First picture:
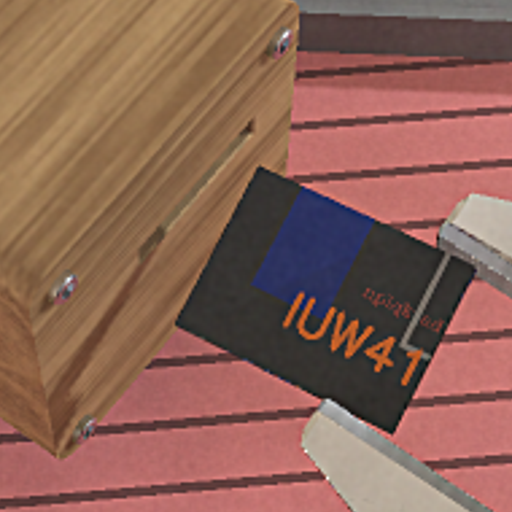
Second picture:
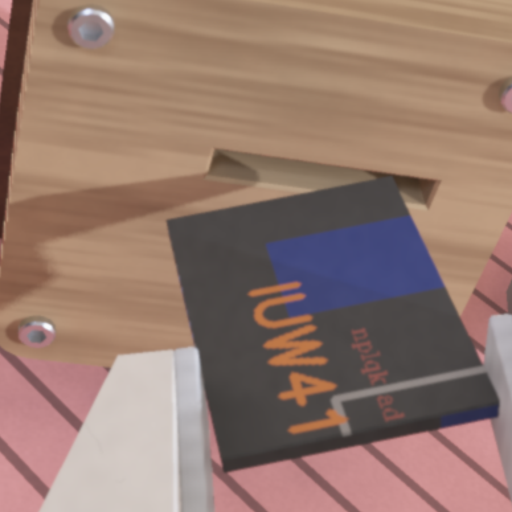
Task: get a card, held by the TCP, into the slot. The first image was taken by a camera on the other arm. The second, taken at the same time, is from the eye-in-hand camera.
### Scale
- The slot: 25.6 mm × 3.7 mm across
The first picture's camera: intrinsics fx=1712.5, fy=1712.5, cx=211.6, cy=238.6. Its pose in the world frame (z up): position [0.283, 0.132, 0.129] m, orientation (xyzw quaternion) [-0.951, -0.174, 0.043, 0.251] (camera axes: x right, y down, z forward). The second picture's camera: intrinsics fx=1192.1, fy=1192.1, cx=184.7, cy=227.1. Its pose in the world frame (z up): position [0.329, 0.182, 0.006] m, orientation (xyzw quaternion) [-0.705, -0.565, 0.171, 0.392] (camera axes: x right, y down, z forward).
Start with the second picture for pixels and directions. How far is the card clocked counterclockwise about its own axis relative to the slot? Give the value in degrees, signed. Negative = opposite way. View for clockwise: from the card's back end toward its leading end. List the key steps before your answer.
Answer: Across its leading end, its midline runs from [166, 225] to [391, 182]
Matched to the slot, that would run from [168, 197] to [386, 210]
So it's rolled about 18° counterclockwise
So: 18
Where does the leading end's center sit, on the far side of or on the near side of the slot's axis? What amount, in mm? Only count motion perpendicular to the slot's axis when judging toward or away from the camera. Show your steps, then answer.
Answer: The second picture: leading end at [279, 204], slot at [322, 179]
The first picture: leading end at [217, 245], slot at [197, 190]
Let g be the gap along the axis, d the offset away from the second picture's camera, and s the offset to the right in the second picture
s ≈ -5.0 mm
In the second picture it looks 1.6 mm out along the axis: 0.63 g + 0.77 d + 0.02 s = 1.6
In the first picture it looks 6.2 mm out along the axis: 0.95 g + 0.31 d + 0.01 s = 6.2
Solving: g = 8.0 mm, d = -4.3 mm
So: near side, 4.3 mm
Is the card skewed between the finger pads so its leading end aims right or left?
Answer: left
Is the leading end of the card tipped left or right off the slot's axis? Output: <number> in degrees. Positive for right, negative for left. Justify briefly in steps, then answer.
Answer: Leading end at [279, 204]
30 mm back along its center line: [356, 420]
If it were straight, that would be at [314, 428]
The difference has a component of 42.5 px right
At about 11.77 px/mm, that's 42.5 / 11.77 = 3.6 mm
Its back end leans asin(3.6 / 30) = 7° that way, so its leading end points left
So: -7
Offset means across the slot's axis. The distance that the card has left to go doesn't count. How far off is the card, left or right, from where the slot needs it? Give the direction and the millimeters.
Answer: 5.0 mm left
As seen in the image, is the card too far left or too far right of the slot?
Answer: Too far left
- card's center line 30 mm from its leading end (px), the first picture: [421, 343]
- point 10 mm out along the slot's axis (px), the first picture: [257, 228]
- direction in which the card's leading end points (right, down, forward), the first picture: [-0.87, -0.42, 0.28]
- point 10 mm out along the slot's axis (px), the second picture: [335, 239]
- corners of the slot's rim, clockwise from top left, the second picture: [214, 150], [437, 182], [426, 207], [207, 177]
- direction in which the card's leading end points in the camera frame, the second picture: [-0.16, -0.63, 0.76]
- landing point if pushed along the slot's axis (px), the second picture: [272, 157]
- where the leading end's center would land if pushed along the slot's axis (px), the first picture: [169, 214]
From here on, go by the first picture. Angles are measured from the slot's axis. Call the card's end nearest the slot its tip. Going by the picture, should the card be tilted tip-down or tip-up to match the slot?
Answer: tip-up
